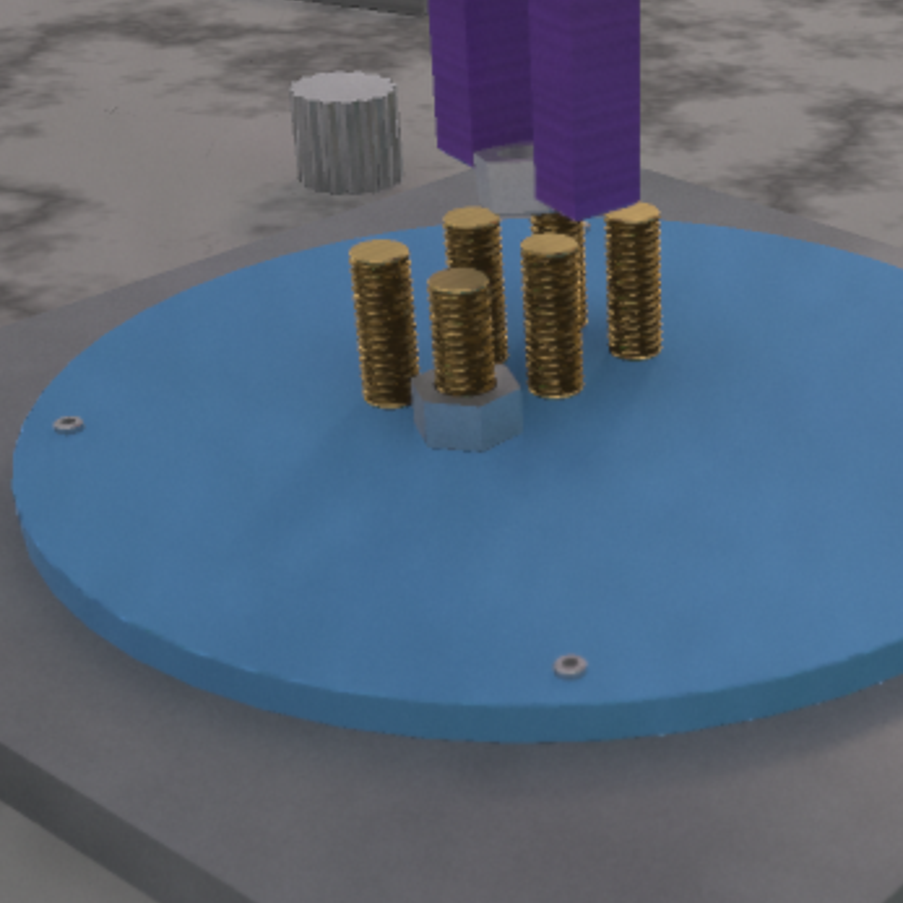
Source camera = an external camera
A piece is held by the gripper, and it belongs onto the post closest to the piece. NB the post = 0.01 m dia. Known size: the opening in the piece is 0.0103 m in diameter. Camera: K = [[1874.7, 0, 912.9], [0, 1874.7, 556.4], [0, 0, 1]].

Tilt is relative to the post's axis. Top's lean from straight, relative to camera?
8° away from the camera.
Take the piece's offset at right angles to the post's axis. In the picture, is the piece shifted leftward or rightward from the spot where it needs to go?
It's shifted leftward.
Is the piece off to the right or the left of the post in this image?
The left
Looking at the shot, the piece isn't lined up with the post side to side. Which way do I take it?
Right
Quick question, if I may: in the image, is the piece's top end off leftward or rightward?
It is off 3° leftward.
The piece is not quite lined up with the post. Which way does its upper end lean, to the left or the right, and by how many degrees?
To the left, 3°
